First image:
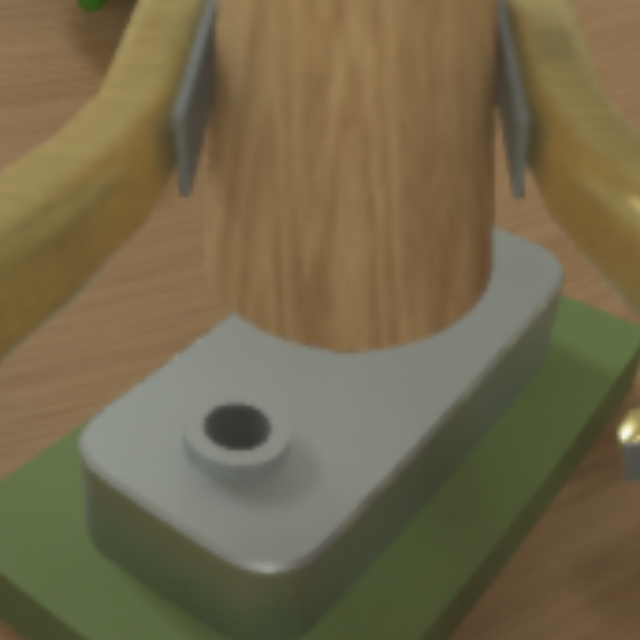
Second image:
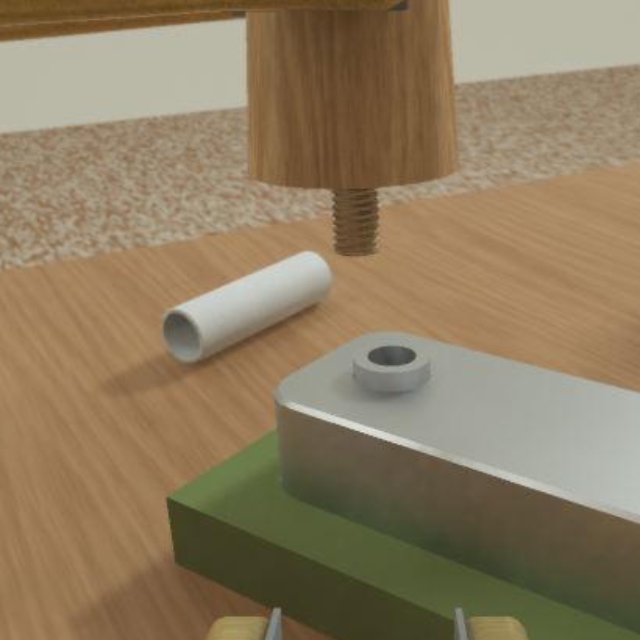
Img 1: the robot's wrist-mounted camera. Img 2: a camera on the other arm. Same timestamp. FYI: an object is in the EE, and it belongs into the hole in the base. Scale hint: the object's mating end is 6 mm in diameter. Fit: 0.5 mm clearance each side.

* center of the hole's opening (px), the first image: (237, 426)
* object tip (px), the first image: (345, 334)
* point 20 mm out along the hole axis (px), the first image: (245, 289)
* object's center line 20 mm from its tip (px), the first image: (352, 165)
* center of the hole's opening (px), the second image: (391, 355)
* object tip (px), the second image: (357, 250)
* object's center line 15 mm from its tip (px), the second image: (352, 127)
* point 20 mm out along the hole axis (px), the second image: (390, 219)
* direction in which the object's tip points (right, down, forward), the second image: [0.03, 0.92, 0.39]
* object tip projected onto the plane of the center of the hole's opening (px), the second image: (361, 385)
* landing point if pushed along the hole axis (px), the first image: (329, 461)

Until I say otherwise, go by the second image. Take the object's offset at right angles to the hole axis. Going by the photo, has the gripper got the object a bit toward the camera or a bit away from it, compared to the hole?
A bit toward the camera, 9.5 mm.

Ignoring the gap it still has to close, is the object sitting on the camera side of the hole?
Yes

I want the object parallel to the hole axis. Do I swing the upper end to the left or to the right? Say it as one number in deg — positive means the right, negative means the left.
1

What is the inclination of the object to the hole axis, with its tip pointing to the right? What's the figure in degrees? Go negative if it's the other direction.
1

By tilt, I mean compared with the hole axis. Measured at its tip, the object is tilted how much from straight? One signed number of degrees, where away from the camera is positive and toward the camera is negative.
-4°

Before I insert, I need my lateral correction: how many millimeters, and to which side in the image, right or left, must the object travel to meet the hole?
4.3 mm, right

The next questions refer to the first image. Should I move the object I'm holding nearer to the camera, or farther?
I should move it farther.
